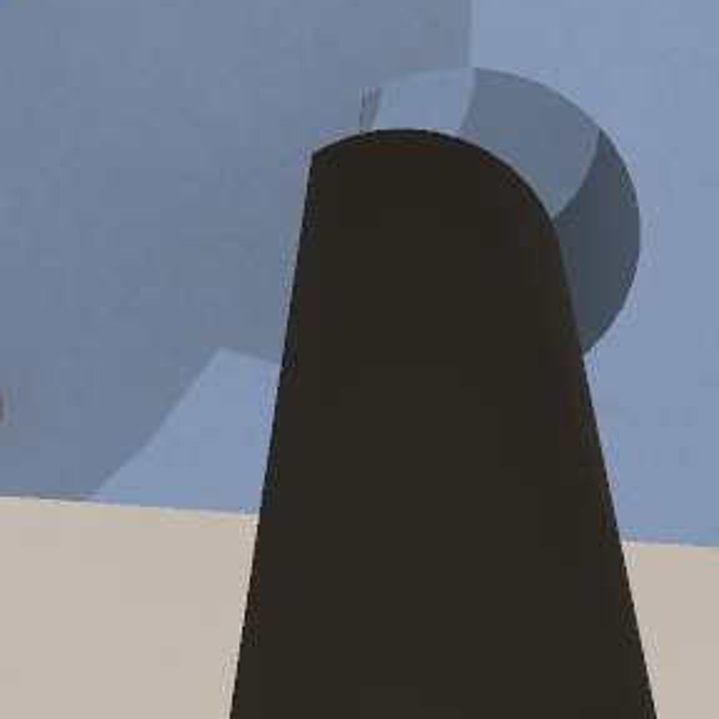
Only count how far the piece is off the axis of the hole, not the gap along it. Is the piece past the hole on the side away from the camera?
Yes

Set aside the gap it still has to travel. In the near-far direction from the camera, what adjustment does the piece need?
Move it nearer the camera.

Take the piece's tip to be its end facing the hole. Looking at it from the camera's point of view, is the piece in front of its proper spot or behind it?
behind

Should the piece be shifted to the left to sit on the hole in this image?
No

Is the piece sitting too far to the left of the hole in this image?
Yes

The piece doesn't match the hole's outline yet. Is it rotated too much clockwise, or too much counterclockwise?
It's rotated too much counterclockwise.

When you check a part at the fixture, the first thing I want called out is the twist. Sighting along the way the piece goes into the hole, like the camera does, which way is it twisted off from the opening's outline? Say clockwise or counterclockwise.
counterclockwise

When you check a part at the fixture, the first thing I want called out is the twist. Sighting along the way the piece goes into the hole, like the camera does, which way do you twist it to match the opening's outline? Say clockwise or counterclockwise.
clockwise

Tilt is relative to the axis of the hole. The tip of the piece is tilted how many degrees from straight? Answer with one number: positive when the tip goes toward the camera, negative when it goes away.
+1.9°

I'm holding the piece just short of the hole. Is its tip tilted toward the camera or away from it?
Toward the camera.
